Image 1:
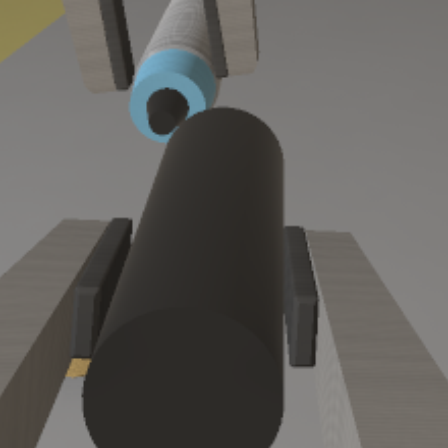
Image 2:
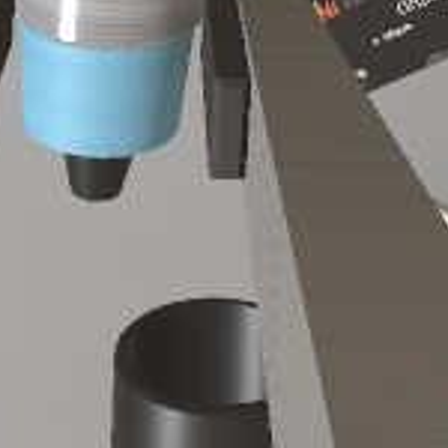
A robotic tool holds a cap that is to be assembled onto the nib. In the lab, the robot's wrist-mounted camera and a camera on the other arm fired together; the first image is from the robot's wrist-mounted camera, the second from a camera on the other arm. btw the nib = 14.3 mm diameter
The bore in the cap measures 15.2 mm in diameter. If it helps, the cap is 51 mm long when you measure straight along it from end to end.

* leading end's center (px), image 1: [223, 164]
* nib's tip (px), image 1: [162, 123]
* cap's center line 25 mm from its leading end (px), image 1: [208, 251]
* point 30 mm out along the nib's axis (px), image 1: [123, 227]
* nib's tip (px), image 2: [96, 187]
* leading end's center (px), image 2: [218, 349]
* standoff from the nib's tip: 14.0 mm
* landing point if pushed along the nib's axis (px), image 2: [230, 186]
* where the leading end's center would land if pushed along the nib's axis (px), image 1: [231, 122]
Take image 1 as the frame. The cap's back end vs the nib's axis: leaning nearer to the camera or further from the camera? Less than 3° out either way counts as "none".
nearer
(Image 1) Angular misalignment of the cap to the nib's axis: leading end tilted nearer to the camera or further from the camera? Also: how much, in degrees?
5° further
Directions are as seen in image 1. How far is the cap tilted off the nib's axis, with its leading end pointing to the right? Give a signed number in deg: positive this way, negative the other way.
0
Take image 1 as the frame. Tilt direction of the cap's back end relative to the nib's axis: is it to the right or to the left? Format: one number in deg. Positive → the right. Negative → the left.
0
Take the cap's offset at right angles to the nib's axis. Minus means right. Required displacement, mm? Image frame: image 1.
10.8 mm
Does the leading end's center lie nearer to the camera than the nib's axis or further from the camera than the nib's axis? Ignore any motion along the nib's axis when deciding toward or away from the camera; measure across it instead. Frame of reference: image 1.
nearer
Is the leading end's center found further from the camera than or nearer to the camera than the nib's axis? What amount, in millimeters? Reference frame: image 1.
3.3 mm nearer
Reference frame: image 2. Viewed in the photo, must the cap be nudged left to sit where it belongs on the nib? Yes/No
Yes
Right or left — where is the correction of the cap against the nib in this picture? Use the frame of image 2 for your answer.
Left
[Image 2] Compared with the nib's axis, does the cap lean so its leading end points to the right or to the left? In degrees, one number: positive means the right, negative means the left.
-2
